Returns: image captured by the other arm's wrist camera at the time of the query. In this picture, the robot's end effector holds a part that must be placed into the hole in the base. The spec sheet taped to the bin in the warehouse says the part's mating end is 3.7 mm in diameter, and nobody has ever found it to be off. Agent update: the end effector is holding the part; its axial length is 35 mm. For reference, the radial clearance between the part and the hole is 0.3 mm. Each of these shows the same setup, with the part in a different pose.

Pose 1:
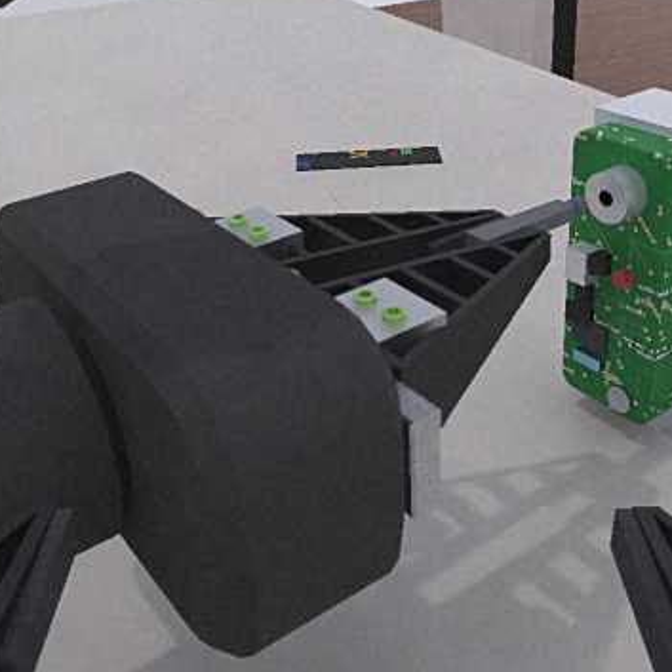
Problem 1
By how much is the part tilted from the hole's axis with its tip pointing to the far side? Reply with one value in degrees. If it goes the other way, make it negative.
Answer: 0
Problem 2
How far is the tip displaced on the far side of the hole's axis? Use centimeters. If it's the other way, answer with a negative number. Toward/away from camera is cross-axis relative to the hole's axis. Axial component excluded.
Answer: 0.33
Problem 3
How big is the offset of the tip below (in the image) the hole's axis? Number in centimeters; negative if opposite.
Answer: -0.11
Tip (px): x=584, y=202
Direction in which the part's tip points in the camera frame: [0.81, -0.27, 0.52]

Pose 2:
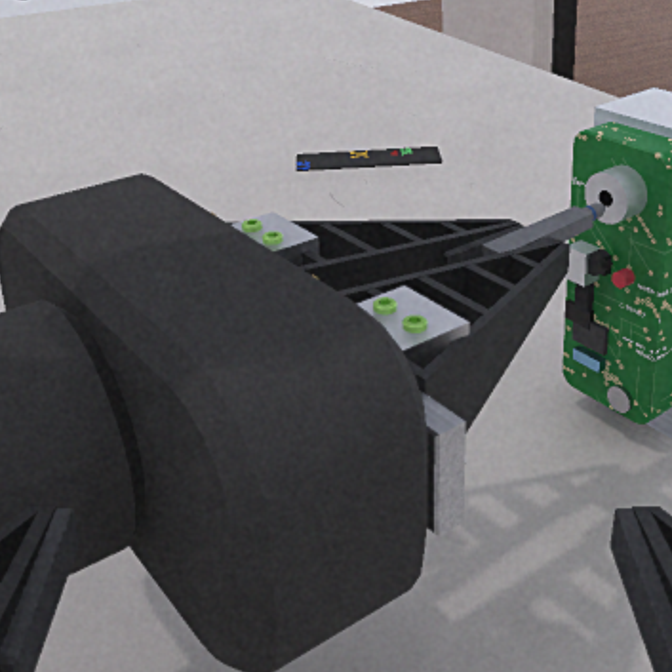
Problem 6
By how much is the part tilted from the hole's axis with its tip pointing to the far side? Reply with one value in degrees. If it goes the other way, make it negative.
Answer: -1
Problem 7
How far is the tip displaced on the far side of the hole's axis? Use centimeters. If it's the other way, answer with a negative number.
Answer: -0.13
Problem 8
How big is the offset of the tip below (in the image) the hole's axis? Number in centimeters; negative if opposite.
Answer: 0.17
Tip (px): x=602, y=208
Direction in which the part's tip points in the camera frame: [0.81, -0.31, 0.50]

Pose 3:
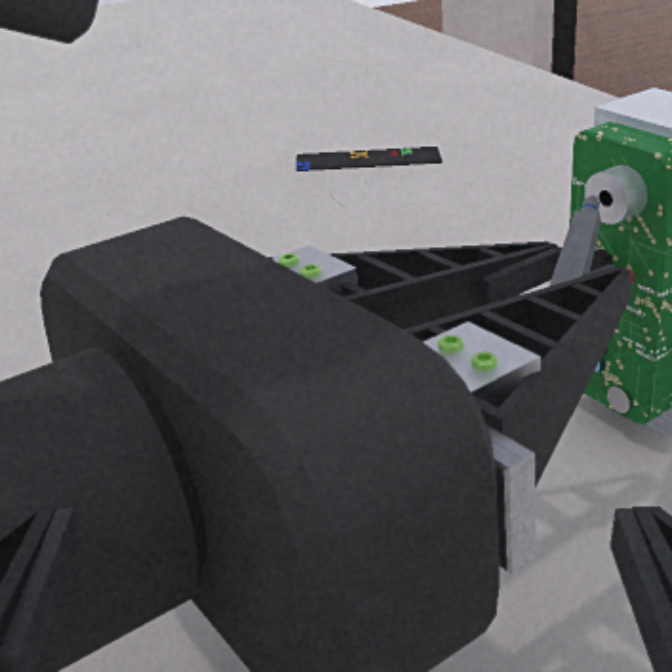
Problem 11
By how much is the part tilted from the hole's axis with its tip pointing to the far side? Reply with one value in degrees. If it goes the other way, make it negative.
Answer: 17
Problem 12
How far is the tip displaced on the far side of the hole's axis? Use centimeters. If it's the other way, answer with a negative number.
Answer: 0.02
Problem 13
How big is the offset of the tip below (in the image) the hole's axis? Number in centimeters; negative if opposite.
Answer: -0.10
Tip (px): x=593, y=198
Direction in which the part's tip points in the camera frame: [0.36, -0.63, 0.68]
